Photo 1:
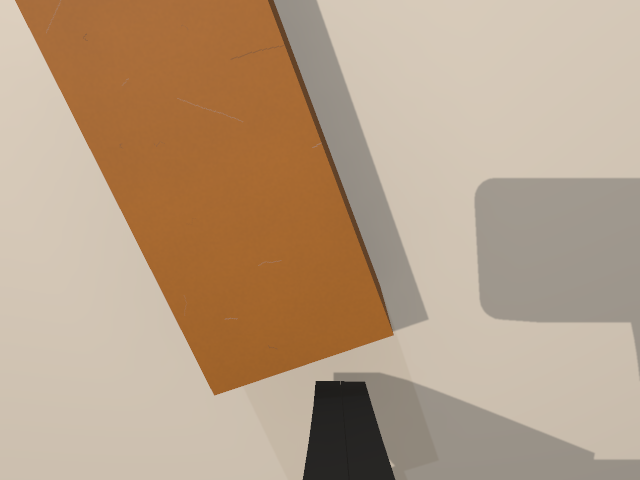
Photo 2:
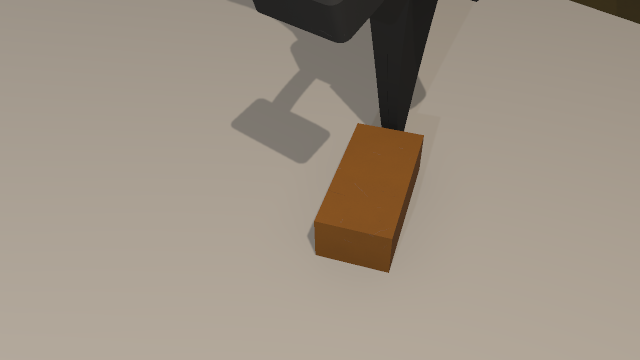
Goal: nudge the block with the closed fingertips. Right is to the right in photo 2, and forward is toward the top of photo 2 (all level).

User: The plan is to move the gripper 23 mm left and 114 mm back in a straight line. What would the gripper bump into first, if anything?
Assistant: The block
